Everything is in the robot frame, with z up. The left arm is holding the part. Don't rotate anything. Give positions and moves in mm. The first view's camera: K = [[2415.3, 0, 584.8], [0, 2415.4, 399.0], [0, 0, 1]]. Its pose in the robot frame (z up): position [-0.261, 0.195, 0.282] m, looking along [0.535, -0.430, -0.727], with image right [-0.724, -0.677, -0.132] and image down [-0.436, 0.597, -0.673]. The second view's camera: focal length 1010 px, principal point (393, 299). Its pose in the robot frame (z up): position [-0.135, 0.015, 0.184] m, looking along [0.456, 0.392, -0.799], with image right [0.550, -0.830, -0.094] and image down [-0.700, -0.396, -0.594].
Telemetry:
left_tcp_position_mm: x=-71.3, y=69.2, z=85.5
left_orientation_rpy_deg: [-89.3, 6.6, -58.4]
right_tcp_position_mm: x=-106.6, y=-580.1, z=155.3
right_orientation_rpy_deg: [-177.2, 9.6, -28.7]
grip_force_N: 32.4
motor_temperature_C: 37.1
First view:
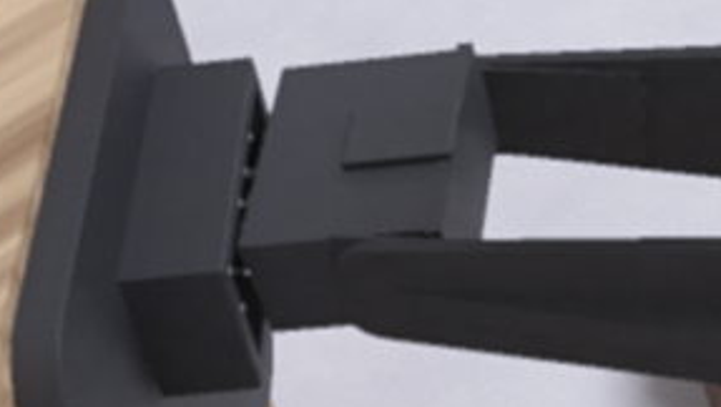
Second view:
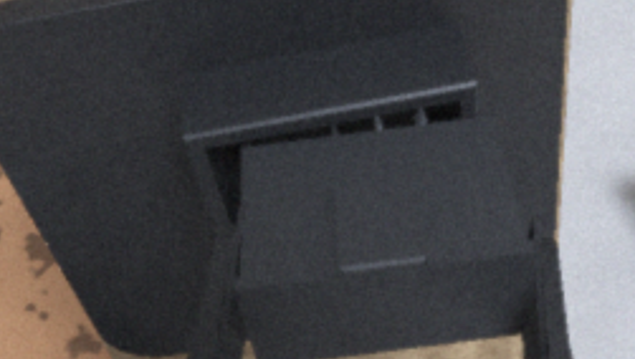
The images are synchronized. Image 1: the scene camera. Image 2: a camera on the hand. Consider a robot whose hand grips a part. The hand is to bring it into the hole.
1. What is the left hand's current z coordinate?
85.5 mm
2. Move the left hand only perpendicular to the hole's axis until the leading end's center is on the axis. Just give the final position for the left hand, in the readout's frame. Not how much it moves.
x=-74.2, y=72.3, z=86.0
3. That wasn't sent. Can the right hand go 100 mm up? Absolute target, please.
x=-106.6, y=-580.1, z=255.3
